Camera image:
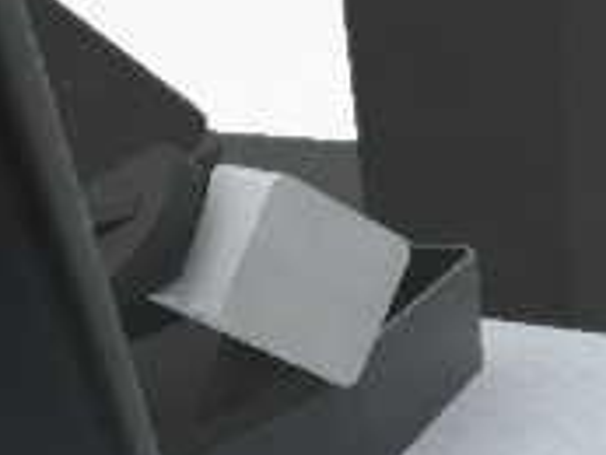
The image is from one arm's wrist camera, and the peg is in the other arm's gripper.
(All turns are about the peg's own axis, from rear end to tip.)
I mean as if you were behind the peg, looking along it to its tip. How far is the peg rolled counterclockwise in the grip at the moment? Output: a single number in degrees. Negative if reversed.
-8
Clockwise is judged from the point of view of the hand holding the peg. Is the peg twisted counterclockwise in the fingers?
No
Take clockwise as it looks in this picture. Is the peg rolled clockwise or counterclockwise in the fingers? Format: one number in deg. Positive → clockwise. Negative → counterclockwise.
-8
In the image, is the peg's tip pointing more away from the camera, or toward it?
Toward
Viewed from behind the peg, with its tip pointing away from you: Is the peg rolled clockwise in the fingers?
Yes
